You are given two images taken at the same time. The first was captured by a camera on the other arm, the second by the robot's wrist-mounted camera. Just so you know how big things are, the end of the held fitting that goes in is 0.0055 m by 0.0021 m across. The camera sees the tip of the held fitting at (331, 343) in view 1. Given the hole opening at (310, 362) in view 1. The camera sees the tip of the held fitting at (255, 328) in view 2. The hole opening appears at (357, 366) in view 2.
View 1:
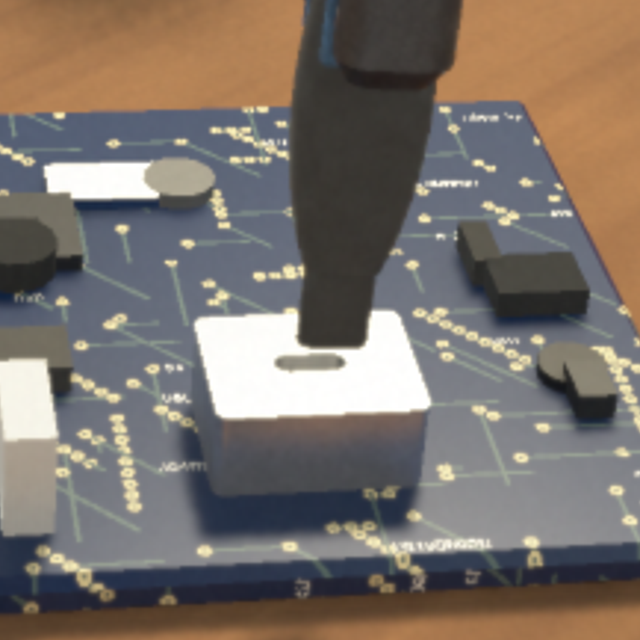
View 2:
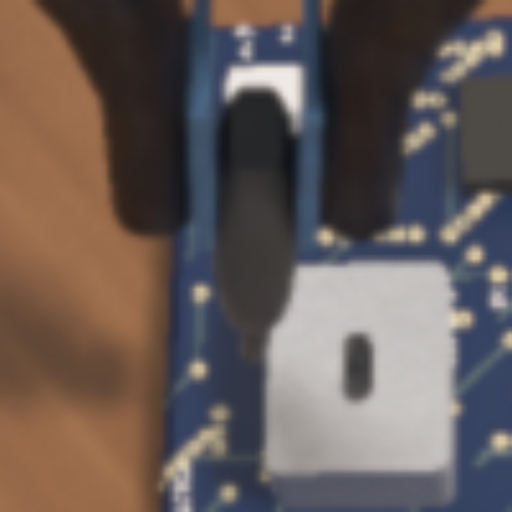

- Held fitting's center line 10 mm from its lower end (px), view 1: (346, 222)
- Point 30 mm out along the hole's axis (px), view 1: (340, 24)
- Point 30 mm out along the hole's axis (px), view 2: (320, 173)
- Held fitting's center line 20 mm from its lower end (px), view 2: (255, 215)
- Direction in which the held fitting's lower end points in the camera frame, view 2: [0.00, 0.42, 0.91]
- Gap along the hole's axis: 6.6 mm
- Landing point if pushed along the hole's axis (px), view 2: (265, 366)
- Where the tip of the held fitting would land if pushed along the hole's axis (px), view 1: (324, 414)
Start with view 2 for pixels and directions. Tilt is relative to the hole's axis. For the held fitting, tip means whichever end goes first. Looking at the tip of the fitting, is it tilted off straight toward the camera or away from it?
Away
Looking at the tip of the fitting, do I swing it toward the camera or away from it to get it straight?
Toward
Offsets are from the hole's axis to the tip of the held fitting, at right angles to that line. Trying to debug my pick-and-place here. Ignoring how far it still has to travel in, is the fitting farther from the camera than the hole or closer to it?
Farther
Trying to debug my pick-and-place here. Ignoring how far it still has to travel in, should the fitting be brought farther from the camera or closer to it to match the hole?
Closer
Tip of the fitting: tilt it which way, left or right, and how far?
5° to the right
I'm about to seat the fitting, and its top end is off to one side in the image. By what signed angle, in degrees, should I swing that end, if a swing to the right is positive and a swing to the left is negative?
-5°
